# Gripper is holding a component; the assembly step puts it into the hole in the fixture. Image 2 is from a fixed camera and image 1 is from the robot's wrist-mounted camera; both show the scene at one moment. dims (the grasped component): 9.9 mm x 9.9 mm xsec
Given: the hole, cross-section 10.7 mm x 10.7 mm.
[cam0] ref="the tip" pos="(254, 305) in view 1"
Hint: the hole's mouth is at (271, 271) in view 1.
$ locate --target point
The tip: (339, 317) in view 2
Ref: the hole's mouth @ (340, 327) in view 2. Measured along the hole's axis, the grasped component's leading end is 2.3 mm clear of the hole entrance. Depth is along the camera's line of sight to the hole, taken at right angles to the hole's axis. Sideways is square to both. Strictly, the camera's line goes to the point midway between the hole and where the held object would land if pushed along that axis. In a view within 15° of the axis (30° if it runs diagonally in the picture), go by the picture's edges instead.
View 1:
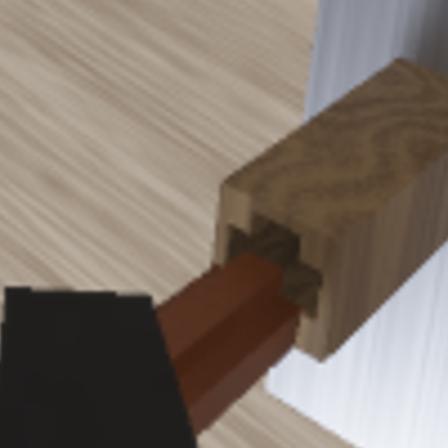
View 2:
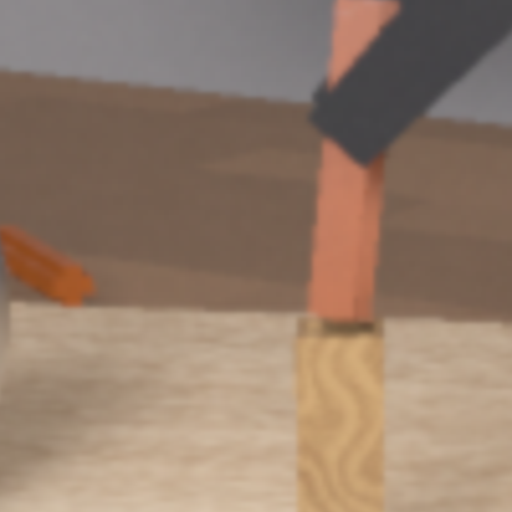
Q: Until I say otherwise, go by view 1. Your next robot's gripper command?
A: Swing the component's tail end 11 deg away from the camera, pivoting on its tip. Shift the component 1.4 mm up in the image and 2.5 mm toward the camera. Then slide it straight in.

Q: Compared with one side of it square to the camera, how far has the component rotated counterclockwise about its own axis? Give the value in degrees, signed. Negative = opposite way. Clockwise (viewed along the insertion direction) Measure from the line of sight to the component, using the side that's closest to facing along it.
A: 32
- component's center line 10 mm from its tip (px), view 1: (206, 344)
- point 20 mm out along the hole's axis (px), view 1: (150, 371)
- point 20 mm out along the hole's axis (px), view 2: (340, 204)
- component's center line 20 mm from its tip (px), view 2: (350, 192)
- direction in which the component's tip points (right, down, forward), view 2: [-0.10, 0.99, 0.14]
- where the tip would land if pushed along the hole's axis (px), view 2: (339, 331)
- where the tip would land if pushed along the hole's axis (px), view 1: (266, 294)

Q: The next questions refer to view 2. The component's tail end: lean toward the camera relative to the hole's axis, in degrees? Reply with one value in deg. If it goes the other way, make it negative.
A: -9
